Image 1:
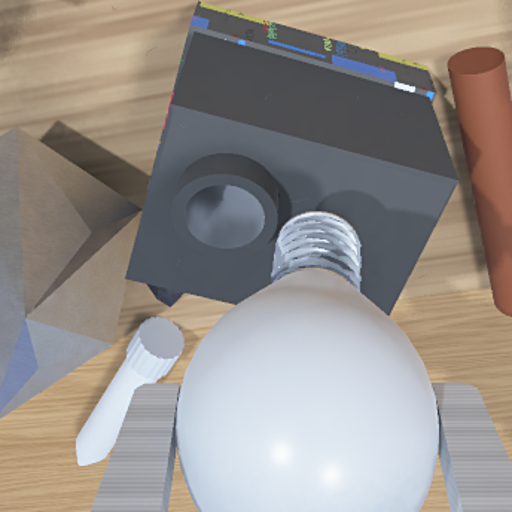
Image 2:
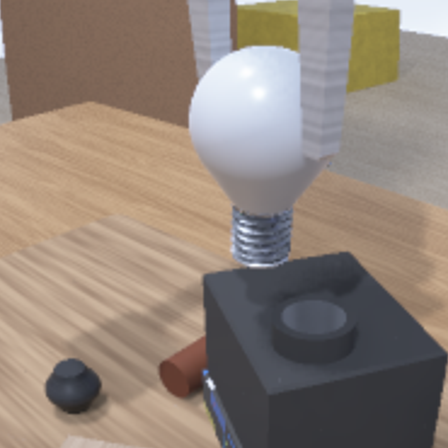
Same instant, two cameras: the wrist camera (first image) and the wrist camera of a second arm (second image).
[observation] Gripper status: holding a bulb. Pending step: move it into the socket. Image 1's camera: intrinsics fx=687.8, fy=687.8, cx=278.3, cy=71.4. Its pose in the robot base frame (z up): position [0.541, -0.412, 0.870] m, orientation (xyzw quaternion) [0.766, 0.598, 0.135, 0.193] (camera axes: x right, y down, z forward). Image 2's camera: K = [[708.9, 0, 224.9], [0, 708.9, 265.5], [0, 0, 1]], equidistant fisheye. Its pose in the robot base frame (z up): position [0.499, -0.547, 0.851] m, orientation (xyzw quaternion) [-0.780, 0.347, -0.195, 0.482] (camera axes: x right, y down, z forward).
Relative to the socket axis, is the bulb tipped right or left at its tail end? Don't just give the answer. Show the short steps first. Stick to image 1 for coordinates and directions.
Leading end at (318, 242)
50 mm back along its center line: (301, 487)
If it were straight, that would be at (328, 490)
The difference has a component of 26.9 px left
At about 7.33 px/mm, that's 26.9 / 7.33 = 3.7 mm
Its tail end leans asin(3.7 / 50) = 4° that way, so its leading end points right
So: Left
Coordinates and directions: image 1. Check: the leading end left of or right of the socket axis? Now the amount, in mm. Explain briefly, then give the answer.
Leading end at (318, 242), socket at (224, 217)
Gap along the axis ≈ 11.5 mm
Pushed straight in, it lands at (317, 206)
Its miss has a component of 91.7 px right
Scale that way ≈ 4.6 px/mm
Offset = 91.7 / 4.6 = 19.9 mm
So: 19.9 mm right
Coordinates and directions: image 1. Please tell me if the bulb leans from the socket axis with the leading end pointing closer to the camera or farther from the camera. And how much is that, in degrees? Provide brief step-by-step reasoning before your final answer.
Leading end at (318, 242)
50 mm back along its center line: (301, 487)
If it were straight, that would be at (328, 490)
The difference has a component of 0.3 px closer to the camera
At about 4.51 px/mm, that's 0.3 / 4.51 = 0.1 mm
Its tail end leans asin(0.1 / 50) = 0° that way
So: 0°
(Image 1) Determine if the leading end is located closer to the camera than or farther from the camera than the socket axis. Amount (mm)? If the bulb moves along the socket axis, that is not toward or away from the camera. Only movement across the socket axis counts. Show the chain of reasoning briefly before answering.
Image 1: leading end at (318, 242), socket at (224, 217)
Image 2: leading end at (260, 254), socket at (314, 316)
Let g be the gap along the axis, d the offset away from image 1's camera, and s the offset to the right in image 1
s ≈ 19.9 mm
In image 1 it looks 2.4 mm out along the axis: 0.64 g + 0.77 d - 0.08 s = 2.4
In image 2 it looks -15.5 mm across the axis (right is positive): 0.8 d - 0.6 s = -15.5
Solving: g = 11.6 mm, d = -4.4 mm
So: 4.4 mm closer
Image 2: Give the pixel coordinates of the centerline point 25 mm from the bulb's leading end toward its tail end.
(263, 172)
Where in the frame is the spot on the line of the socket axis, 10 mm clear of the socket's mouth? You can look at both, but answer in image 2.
(315, 284)
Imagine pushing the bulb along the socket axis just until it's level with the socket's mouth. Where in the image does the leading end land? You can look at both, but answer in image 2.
(261, 290)
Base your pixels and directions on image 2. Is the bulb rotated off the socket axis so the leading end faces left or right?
Left
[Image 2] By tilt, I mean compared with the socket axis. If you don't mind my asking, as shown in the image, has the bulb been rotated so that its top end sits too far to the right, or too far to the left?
Its top end sits 2° too far to the right.
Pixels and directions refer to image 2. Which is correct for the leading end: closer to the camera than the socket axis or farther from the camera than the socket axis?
Farther
